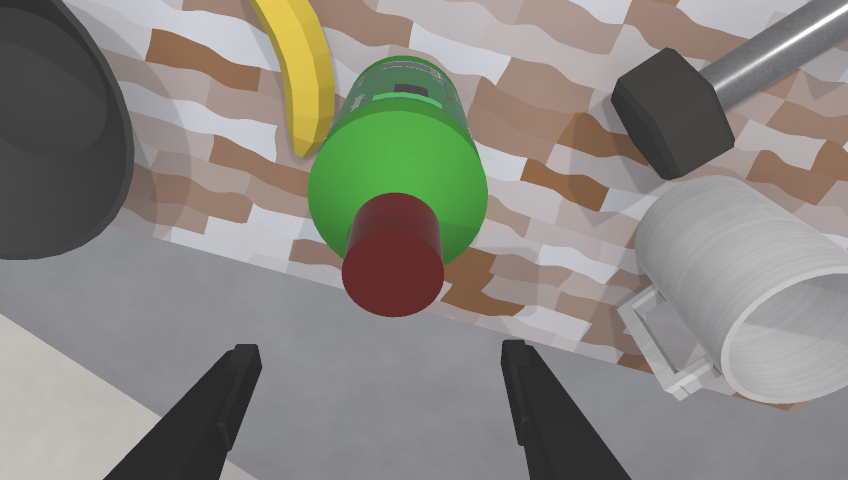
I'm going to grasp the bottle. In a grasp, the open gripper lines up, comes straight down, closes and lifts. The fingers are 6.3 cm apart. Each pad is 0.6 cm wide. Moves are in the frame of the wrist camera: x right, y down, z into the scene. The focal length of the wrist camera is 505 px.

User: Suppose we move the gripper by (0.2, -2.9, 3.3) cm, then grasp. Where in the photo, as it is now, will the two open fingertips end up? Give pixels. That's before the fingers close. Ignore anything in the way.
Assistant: (299, 244) and (491, 241)

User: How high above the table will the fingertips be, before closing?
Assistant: 13.8 cm

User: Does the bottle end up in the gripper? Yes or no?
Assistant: Yes

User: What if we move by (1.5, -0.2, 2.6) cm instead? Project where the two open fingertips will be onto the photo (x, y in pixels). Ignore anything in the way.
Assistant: (336, 329) and (537, 326)

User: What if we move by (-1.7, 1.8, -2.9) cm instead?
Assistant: (131, 476) and (439, 470)
